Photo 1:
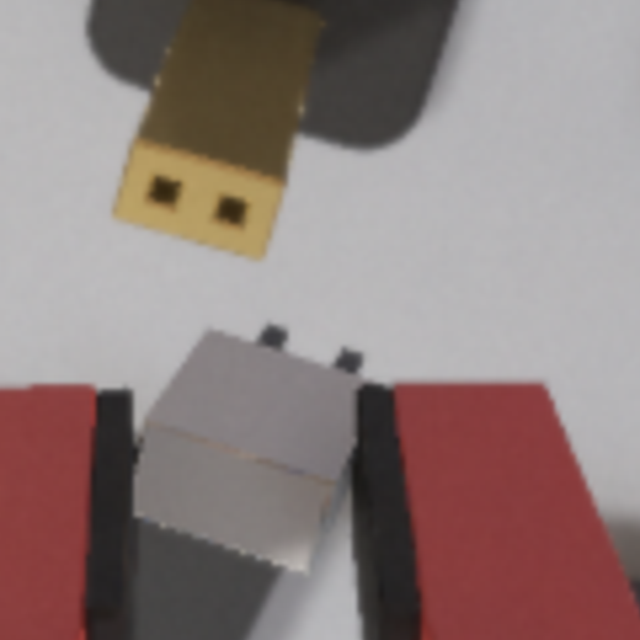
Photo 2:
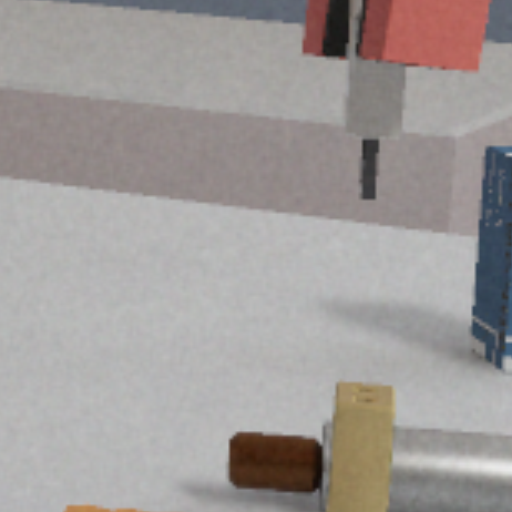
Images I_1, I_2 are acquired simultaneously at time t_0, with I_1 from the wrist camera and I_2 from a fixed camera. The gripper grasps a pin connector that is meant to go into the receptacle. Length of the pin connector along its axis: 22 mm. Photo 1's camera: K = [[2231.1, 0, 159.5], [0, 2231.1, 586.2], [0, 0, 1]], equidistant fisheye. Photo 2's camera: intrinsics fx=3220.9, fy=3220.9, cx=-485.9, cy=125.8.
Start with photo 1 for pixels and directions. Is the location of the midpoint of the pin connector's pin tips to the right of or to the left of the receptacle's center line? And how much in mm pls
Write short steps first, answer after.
Tip at (313, 348), receptacle at (197, 202)
Gap along the axis ≈ 21.8 mm
Pushed straight in, it lands at (332, 222)
Its miss has a component of 136.4 px to the right
Scale that way ≈ 13.77 px/mm
Offset = 136.4 / 13.77 = 9.9 mm
Final answer: right, 9.9 mm
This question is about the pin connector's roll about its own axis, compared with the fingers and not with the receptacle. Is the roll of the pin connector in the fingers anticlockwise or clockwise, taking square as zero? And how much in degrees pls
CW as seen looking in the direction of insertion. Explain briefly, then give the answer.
Across its tip, its midline runs from (264, 332) to (362, 364)
Square in the fingers, that would run from (263, 343) to (364, 353)
So it's rolled about 14° clockwise
Final answer: clockwise, 14°
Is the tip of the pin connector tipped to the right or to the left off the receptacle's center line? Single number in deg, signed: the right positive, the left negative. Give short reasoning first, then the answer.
Tip at (313, 348)
20 mm back along its center line: (236, 480)
If it were straight, that would be at (289, 498)
The difference has a component of 55.9 px to the left
At about 17.85 px/mm, that's 55.9 / 17.85 = 3.1 mm
Its tail end leans asin(3.1 / 20) = 9° that way, so its tip points to the right
Final answer: 9
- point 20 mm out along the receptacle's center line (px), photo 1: (163, 313)
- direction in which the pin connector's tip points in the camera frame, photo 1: [0.27, -0.46, 0.84]
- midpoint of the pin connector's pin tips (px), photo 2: (367, 190)
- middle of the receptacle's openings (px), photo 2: (365, 393)
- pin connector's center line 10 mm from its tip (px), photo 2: (373, 108)
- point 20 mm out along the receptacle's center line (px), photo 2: (378, 220)
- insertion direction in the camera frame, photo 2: [-0.03, 0.99, 0.15]
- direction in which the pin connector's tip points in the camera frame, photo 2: [0.01, 0.95, 0.30]
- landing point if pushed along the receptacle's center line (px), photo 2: (353, 374)
